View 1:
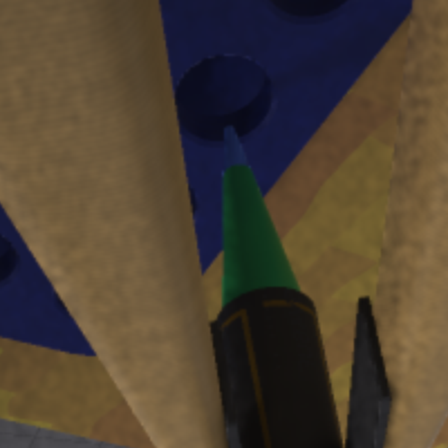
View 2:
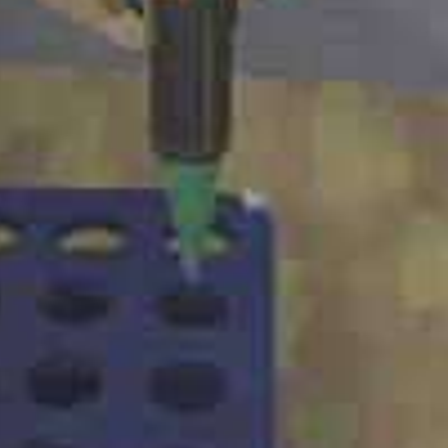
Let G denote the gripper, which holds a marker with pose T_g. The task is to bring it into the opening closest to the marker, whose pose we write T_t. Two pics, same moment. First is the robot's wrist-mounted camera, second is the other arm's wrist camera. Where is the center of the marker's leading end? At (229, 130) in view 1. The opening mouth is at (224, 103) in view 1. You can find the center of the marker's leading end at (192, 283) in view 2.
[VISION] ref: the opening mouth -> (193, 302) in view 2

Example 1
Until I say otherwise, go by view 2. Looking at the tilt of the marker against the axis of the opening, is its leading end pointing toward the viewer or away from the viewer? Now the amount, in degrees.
0°
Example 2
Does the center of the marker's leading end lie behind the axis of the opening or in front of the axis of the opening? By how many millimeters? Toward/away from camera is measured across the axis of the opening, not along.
behind, 0.1 mm
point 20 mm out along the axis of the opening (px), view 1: (242, 196)
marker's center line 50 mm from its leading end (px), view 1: (276, 376)
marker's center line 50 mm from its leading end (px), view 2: (191, 100)
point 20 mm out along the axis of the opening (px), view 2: (192, 235)
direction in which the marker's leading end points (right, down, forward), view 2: [0.01, 0.81, 0.59]
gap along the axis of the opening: 5.9 mm
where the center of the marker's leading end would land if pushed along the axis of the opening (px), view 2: (192, 302)
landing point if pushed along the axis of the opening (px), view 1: (223, 103)
